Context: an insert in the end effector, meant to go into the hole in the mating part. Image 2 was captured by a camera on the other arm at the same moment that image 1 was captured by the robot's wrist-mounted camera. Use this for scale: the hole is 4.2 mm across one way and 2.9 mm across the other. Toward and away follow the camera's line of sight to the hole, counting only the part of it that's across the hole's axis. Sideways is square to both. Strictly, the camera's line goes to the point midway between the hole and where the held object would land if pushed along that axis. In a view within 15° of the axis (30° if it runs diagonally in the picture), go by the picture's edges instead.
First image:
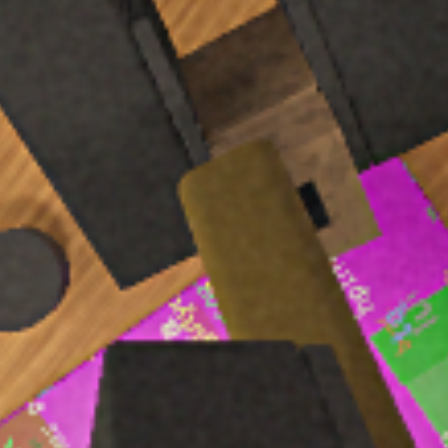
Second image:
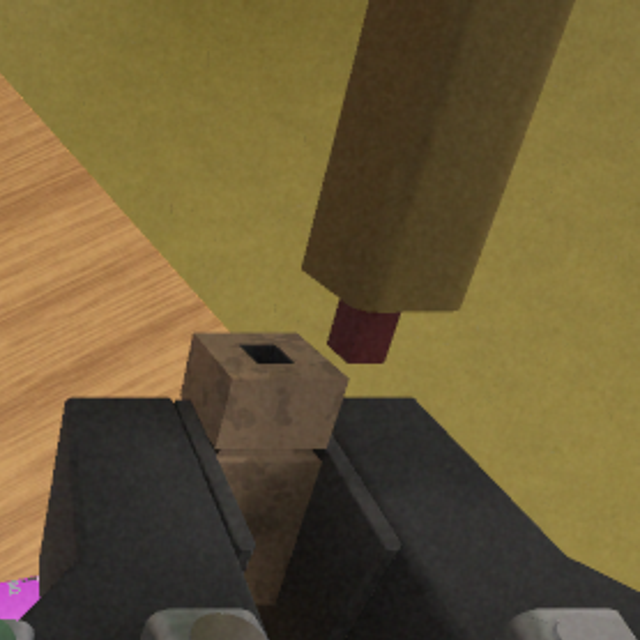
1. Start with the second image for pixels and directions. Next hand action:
Move the insert 6.3 mm left and 4.1 mm away from the camera. Then push it straight in.
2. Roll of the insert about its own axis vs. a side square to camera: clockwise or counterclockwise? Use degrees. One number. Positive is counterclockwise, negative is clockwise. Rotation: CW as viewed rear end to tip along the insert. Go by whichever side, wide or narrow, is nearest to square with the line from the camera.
28
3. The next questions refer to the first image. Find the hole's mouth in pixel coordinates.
(303, 211)
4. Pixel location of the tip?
(233, 184)
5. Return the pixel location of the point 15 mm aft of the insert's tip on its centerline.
(277, 291)
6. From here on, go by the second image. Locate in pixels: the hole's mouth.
(266, 354)
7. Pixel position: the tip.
(354, 354)
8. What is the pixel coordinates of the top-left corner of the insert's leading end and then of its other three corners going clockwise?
(326, 345), (360, 344), (384, 364), (347, 364)
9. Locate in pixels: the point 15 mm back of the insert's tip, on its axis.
(421, 135)
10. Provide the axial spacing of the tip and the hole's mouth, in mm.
2.5
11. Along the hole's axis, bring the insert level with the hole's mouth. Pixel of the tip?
(344, 384)
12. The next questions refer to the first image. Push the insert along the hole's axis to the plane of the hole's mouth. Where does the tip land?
(228, 168)
